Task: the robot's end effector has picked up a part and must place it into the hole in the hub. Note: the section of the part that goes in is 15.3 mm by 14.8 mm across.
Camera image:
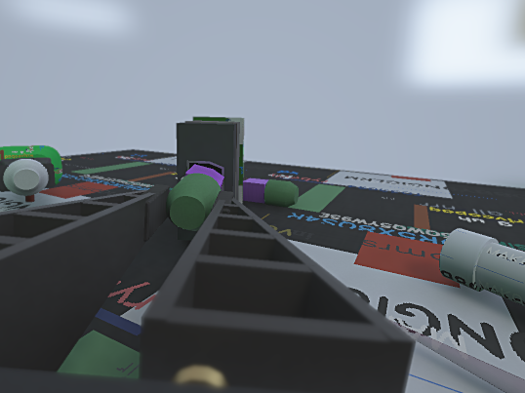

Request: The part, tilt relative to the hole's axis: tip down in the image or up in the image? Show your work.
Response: Tip at (206, 183)
30 mm back along its center line: (193, 204)
If it were straight, that would be at (194, 200)
The difference has a component of 3.9 px down in the image
At about 2.58 px/mm, that's 3.9 / 2.58 = 1.5 mm
Its rear end leans asin(1.5 / 30) = 3° that way, so its tip points up in the image
Answer: Up
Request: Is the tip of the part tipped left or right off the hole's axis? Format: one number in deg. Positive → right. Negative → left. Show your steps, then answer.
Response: Tip at (206, 183)
30 mm back along its center line: (193, 204)
If it were straight, that would be at (194, 200)
The difference has a component of 1.7 px left
At about 2.67 px/mm, that's 1.7 / 2.67 = 0.6 mm
Its rear end leans asin(0.6 / 30) = 1° that way, so its tip points right
Answer: 1
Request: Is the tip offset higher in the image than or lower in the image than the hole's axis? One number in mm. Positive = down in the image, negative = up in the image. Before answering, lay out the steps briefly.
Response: Tip at (206, 183), hole at (205, 179)
Gap along the axis ≈ 1.5 mm
Pushed straight in, it lands at (206, 182)
Its miss has a component of 3.1 px down in the image
Scale that way ≈ 2.07 px/mm
Offset = 3.1 / 2.07 = 1.5 mm
Answer: 1.5
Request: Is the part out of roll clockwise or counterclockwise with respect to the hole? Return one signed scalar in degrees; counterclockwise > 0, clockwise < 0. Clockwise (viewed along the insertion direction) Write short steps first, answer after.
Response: Across its tip, its midline runs from (191, 179) to (221, 187)
Matched to the hole, that would run from (190, 183) to (222, 184)
So it's rolled about 13° clockwise
Answer: -13
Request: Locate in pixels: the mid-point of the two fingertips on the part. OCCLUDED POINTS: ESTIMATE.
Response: (193, 204)
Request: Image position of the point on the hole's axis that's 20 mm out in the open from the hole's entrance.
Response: (198, 189)
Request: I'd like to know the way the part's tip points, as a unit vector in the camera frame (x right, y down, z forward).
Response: [0.01, -0.22, 0.98]
